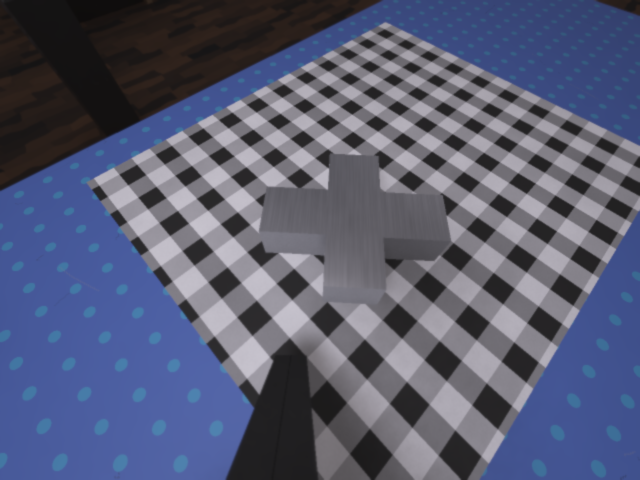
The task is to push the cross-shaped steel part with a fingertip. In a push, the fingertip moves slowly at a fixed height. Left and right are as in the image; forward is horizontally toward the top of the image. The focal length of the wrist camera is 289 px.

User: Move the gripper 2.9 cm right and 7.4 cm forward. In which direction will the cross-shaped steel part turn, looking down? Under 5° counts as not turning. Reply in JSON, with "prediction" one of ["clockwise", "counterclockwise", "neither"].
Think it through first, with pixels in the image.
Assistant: The push goes from (291, 365) to (352, 214).
In the image, it goes mostly up.
The center of mass is at (351, 224). Projected to the push's height, it's at (353, 216).
The push's line passes through the center of mass.
Pushing up, through the center of mass, slides it with almost no turn.
Answer: {"prediction": "neither"}
